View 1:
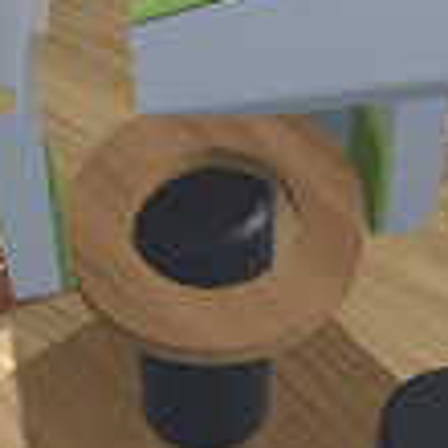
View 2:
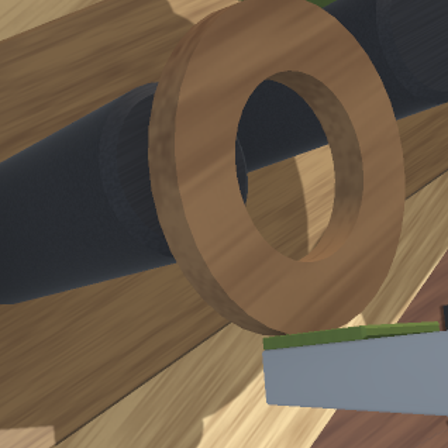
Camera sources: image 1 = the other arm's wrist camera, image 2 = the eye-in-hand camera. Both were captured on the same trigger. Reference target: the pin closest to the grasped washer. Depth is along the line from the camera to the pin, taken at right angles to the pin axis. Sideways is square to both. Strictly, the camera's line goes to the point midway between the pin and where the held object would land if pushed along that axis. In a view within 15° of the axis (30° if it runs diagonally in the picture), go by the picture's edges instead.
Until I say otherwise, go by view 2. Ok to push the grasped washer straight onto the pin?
No. Tilt the grasped washer's rear end 6° up in the image and 5° toward the camera, pivoting on its leading end. Shift the grasped washer 4.7 mm up in the image and 11.8 mm toward the camera. Then guide it straight on.

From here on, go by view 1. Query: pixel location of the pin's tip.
(200, 186)

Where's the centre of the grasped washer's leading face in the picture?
(214, 235)

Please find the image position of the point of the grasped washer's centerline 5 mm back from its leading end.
(212, 216)

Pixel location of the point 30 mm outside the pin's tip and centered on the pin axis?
(197, 44)

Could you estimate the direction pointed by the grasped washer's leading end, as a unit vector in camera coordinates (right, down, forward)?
[0.12, 0.54, 0.83]

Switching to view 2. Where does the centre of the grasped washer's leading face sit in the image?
(274, 172)

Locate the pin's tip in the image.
(184, 167)

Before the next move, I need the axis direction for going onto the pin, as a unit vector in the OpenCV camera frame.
[-0.59, 0.07, 0.80]

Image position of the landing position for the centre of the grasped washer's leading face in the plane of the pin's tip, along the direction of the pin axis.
(260, 177)

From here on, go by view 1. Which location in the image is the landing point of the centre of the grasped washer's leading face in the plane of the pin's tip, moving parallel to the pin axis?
(214, 248)
